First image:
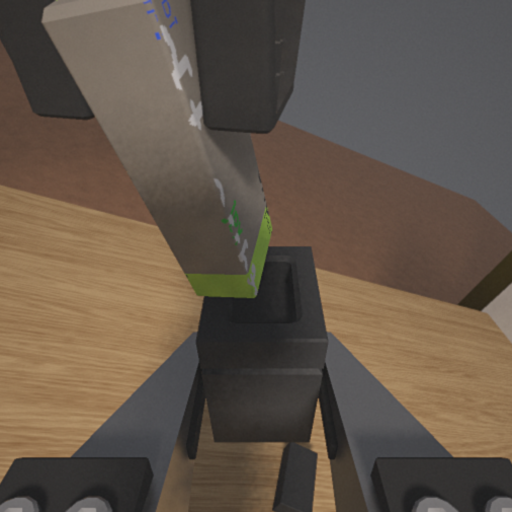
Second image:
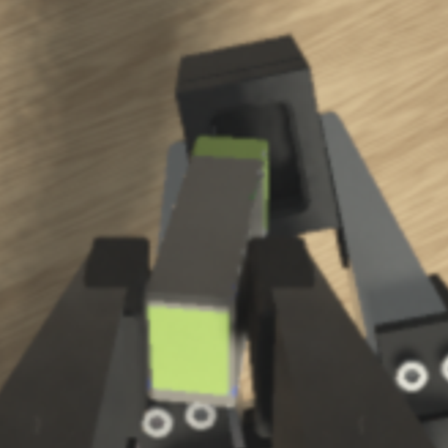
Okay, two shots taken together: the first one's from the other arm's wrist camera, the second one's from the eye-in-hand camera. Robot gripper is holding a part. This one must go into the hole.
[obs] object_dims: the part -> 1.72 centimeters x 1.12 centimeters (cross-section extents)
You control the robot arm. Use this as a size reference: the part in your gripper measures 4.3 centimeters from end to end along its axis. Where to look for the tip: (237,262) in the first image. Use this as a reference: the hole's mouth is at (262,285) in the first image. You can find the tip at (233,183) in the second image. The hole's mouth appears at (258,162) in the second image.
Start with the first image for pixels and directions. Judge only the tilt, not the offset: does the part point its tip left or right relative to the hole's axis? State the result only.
Right
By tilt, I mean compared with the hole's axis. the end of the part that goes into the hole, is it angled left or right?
right
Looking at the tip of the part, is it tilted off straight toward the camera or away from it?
Away
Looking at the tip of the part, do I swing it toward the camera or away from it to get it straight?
Toward
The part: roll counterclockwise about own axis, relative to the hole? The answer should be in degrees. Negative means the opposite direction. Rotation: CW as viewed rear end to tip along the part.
-12
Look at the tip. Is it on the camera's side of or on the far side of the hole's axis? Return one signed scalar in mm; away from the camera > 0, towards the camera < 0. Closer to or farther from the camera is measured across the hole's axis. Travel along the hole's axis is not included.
-0.5
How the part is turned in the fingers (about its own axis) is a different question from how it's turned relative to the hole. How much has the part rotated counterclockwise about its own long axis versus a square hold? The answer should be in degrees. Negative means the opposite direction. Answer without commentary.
+1
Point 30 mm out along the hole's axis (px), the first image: (262,129)
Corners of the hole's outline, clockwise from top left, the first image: (232,258), (291,258), (297,319), (226,319)
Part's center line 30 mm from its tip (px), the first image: (176,101)
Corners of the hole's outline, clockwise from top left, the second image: (209,116), (286,101), (306,207), (232,221)
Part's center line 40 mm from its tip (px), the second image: (192,341)
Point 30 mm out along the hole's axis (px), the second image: (270,222)
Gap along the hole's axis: 6.4 mm
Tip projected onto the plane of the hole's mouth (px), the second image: (232,172)
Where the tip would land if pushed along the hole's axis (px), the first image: (238,288)
